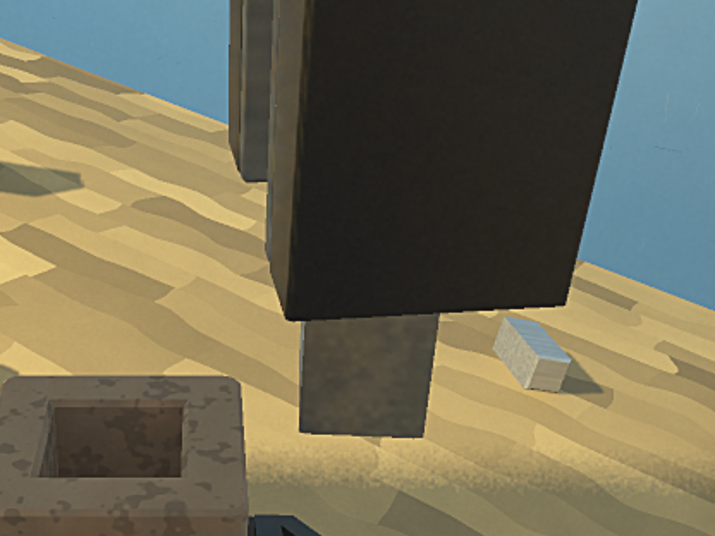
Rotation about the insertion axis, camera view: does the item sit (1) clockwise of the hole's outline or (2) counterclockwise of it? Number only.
1
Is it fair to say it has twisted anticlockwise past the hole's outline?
No
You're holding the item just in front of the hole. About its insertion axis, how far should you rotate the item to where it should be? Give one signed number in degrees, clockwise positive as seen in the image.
-4°
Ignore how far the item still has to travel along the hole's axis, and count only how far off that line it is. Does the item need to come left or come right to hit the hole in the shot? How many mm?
Left, 23.2 mm
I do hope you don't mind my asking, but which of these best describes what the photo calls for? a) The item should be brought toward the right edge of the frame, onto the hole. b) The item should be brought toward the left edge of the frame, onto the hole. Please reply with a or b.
b
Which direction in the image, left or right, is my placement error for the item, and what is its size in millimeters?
Right, 23.2 mm
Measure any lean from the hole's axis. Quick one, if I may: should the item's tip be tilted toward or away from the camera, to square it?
Toward
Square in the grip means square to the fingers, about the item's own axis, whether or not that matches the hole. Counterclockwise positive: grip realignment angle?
+10°
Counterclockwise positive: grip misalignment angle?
-10°
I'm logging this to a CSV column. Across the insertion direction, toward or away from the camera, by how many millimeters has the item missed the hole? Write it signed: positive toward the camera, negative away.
-2.7
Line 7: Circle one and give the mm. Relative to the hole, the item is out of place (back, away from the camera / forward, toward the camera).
Back, away from the camera, 2.7 mm
